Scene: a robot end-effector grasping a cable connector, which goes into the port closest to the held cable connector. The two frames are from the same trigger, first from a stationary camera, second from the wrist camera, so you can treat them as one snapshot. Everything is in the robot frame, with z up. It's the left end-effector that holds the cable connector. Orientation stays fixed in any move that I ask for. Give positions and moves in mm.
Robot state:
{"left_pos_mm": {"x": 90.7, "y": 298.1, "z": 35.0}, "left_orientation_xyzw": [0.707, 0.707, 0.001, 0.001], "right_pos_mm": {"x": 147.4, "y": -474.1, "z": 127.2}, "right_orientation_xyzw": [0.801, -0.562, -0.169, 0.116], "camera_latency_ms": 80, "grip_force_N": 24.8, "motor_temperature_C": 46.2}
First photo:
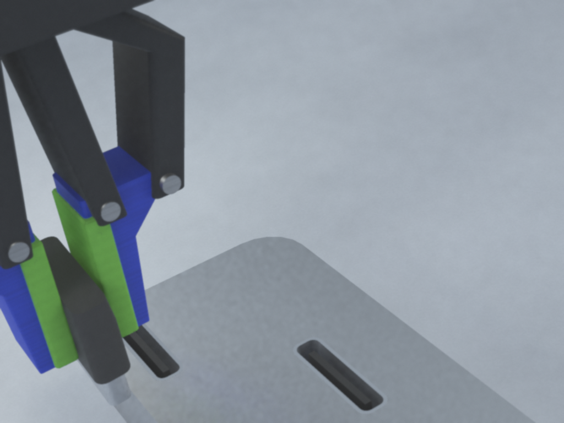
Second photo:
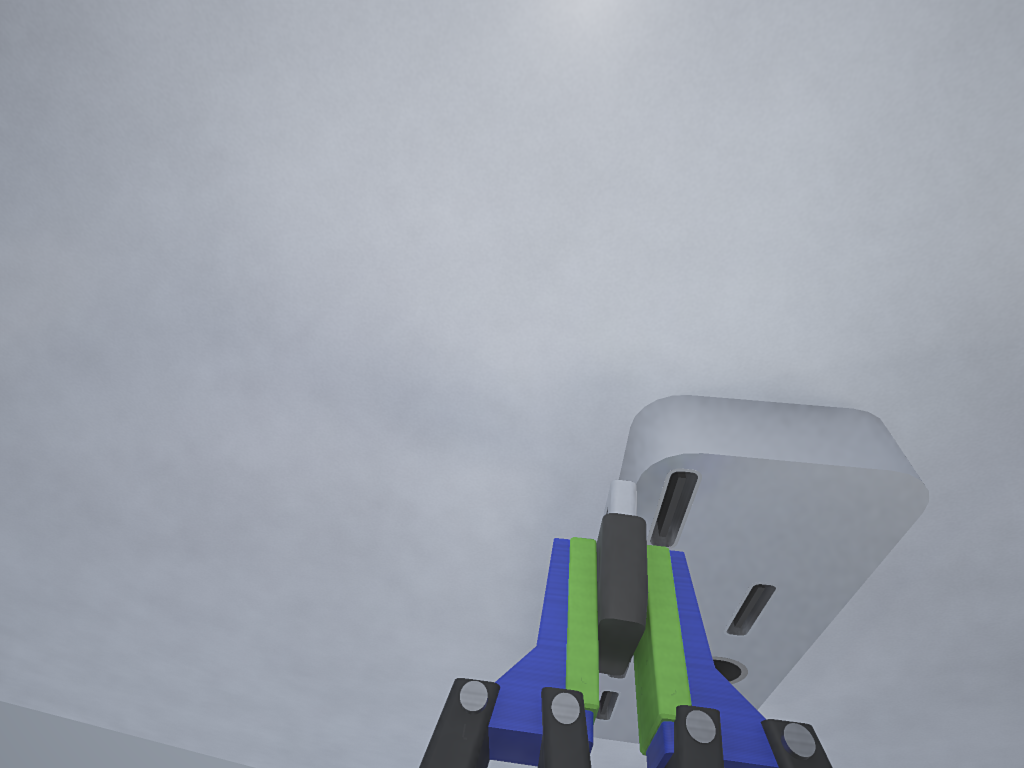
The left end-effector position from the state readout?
{"x": 90.7, "y": 298.1, "z": 35.0}
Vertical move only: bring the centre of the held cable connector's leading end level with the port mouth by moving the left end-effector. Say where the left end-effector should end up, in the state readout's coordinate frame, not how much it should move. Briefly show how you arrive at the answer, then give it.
Now at {"x": 90.7, "y": 298.1, "z": 35.0}
Move by {"x": 0.0, "y": 0.0, "z": -1.5}
x: 90.7 + 0.0 = 90.7
y: 298.1 + 0.0 = 298.1
z: 35.0 - 1.5 = 33.5
Final answer: {"x": 90.7, "y": 298.1, "z": 33.5}
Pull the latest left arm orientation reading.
[0.707, 0.707, 0.001, 0.001]
